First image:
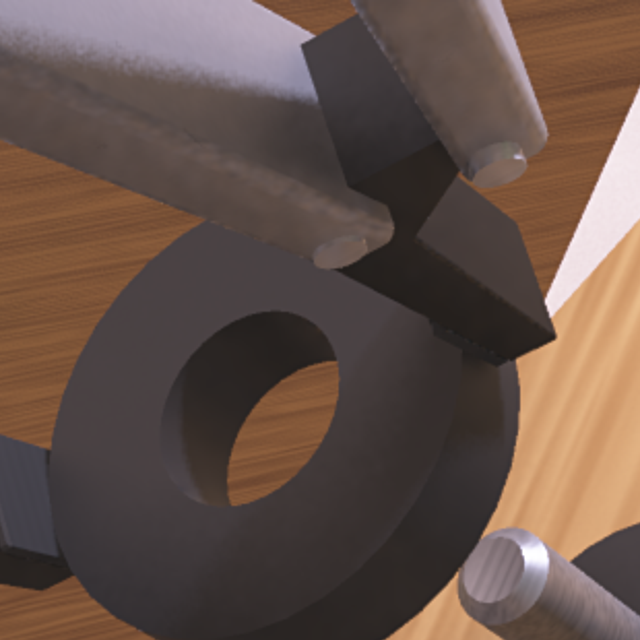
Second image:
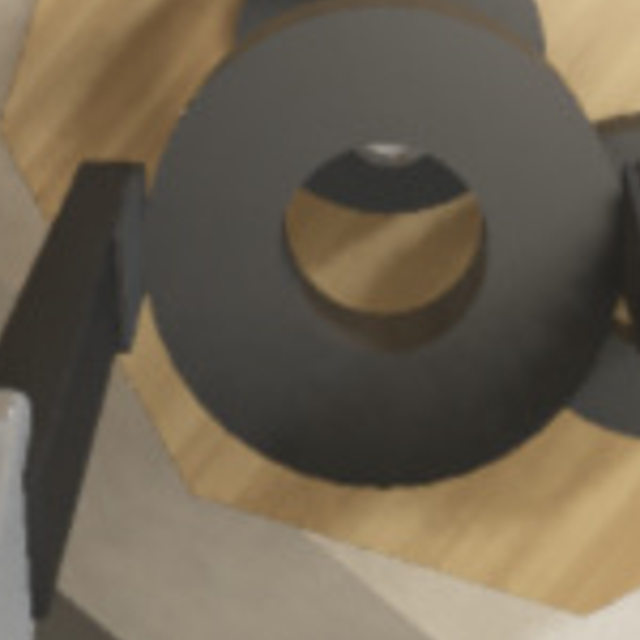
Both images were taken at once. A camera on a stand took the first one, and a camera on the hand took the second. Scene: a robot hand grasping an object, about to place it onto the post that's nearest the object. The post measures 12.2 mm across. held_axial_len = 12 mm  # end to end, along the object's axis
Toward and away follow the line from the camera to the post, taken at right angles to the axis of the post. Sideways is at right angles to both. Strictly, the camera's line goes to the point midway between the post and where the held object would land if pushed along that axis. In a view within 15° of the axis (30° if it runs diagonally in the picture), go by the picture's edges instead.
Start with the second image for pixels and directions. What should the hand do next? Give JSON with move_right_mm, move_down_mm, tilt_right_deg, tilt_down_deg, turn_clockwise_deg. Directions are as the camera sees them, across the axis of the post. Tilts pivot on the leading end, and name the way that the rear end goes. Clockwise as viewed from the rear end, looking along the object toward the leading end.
{"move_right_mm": 0.9, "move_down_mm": -1.2, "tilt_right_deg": 0, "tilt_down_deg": 0, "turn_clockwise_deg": 0}
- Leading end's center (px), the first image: [313, 454]
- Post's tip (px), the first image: [493, 569]
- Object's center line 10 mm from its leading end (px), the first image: [259, 415]
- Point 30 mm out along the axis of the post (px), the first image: [356, 469]
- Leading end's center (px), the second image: [383, 214]
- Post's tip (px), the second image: [390, 123]
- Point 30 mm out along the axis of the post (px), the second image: [391, 185]
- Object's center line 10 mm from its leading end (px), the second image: [383, 243]
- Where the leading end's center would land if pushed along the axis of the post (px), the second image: [383, 132]
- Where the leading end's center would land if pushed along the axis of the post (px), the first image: [489, 581]
